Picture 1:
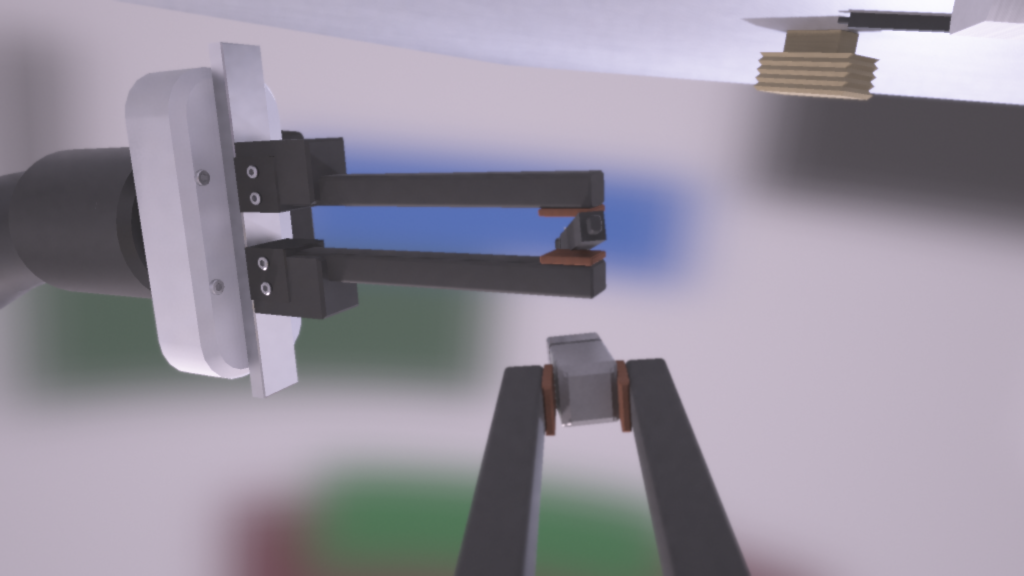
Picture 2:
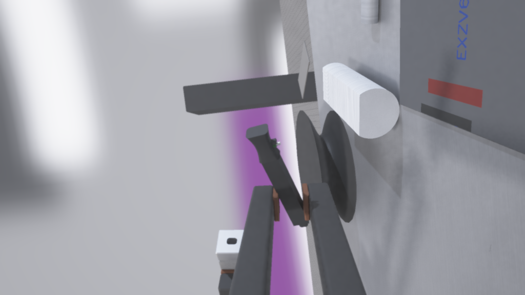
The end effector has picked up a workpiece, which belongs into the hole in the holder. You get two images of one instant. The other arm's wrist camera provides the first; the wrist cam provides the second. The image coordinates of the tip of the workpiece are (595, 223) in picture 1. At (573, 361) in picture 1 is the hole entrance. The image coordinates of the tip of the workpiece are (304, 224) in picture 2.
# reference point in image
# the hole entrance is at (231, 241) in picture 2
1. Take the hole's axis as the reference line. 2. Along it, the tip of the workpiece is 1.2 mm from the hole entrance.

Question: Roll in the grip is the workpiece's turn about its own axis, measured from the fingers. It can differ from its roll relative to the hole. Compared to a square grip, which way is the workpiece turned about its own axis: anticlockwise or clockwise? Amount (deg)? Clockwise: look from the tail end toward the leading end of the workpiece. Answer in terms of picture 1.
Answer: clockwise, 2 degrees
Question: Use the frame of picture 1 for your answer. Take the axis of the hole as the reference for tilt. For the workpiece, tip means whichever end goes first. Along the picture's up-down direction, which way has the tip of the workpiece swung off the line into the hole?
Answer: Upward
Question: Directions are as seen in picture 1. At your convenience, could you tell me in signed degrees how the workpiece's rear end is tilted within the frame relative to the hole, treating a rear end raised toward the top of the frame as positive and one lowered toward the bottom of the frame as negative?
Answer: -16°
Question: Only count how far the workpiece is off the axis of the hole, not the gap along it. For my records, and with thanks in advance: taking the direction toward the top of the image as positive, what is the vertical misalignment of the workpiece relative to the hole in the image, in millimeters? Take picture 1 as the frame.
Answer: +33.1 mm
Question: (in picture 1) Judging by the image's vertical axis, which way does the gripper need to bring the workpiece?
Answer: Down
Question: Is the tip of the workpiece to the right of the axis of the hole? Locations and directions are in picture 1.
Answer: yes
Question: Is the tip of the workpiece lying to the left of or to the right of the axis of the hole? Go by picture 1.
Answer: right
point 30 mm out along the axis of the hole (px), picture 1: (558, 327)
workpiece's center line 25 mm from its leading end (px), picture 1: (580, 236)
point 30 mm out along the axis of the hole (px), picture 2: (221, 198)
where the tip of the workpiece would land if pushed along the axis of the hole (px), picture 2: (304, 226)
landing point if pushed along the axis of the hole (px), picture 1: (596, 224)
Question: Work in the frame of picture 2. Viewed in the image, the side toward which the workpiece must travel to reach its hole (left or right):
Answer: Left
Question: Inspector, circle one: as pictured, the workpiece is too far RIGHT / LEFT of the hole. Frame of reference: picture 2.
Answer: Right
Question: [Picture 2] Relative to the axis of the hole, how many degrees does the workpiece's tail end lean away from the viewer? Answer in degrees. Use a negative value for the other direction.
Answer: 2
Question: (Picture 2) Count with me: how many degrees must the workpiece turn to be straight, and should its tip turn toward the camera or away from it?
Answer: 2 degrees, away from the camera.
